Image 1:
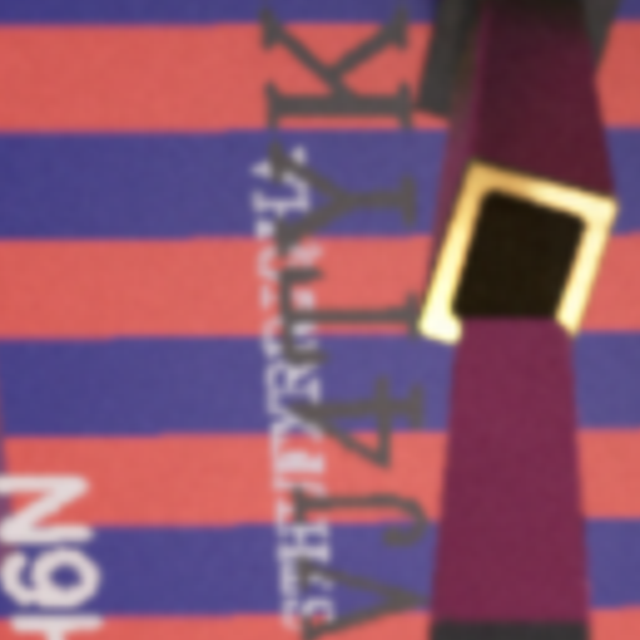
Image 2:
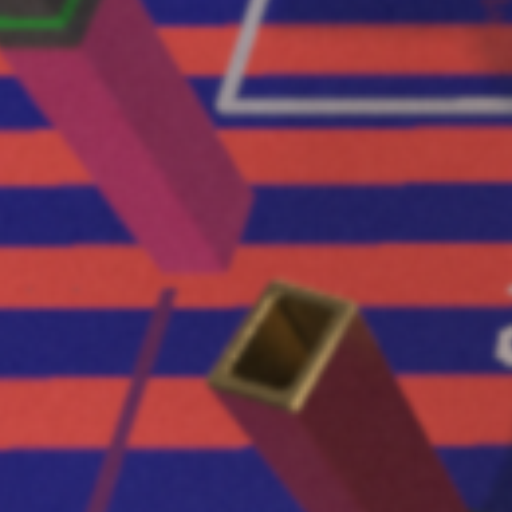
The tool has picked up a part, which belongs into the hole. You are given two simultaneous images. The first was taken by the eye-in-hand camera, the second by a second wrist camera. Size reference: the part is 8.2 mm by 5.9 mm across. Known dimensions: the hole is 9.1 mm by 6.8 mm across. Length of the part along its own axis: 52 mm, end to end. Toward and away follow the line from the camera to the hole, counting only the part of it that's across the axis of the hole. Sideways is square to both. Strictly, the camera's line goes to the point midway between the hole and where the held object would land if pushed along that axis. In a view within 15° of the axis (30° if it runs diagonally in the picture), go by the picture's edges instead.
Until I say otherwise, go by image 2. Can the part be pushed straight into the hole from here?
Not yet. Twist the part 16° clockwise, as seen from its back end. Then guide it straight in.
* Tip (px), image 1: (513, 390)
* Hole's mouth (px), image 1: (517, 268)
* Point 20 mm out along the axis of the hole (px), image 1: (516, 393)
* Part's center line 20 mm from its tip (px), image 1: (510, 576)
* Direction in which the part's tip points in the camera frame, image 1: [-0.04, -0.36, 0.93]
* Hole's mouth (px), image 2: (281, 341)
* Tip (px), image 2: (209, 233)
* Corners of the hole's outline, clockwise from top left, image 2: (274, 292), (336, 310), (287, 392), (224, 373)
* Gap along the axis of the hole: 19.7 mm
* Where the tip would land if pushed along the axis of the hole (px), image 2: (279, 340)
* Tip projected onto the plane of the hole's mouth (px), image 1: (514, 267)
